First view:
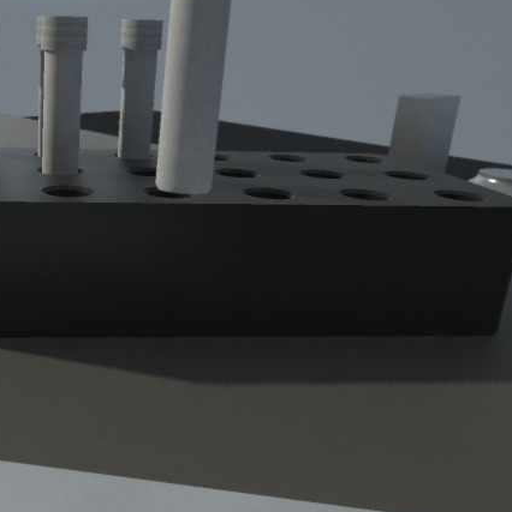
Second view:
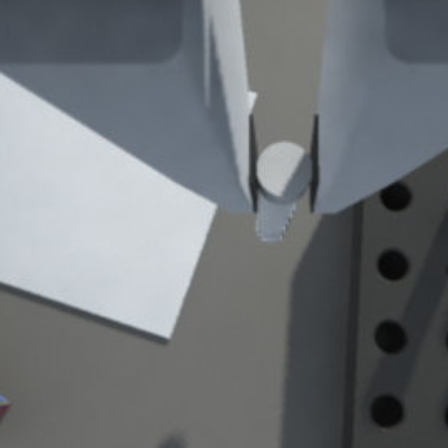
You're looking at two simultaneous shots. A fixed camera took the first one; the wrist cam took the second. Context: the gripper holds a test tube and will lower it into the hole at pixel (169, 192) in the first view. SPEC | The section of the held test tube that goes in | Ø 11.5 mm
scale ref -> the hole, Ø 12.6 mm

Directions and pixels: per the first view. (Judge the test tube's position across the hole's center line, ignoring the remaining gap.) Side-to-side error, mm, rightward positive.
3 mm
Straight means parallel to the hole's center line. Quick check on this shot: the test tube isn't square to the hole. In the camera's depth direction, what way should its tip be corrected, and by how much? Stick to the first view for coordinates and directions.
Away from the camera, 4°
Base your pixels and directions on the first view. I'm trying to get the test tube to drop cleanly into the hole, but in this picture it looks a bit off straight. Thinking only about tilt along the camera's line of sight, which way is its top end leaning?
Away from the camera
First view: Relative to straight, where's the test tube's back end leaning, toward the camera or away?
It's leaning away from the camera.
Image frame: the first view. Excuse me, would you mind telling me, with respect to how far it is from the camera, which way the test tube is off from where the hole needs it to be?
Too near the camera
